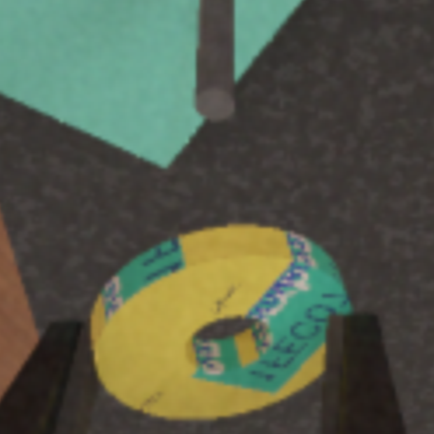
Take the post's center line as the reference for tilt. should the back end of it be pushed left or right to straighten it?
left

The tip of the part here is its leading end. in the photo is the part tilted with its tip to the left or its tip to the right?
left

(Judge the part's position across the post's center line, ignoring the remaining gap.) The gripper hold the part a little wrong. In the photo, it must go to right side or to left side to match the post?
Left side

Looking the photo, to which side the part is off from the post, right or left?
Right

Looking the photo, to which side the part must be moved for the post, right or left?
Left

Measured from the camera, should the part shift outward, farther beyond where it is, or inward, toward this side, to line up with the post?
Outward

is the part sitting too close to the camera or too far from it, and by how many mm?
too close to the camera, 1 mm
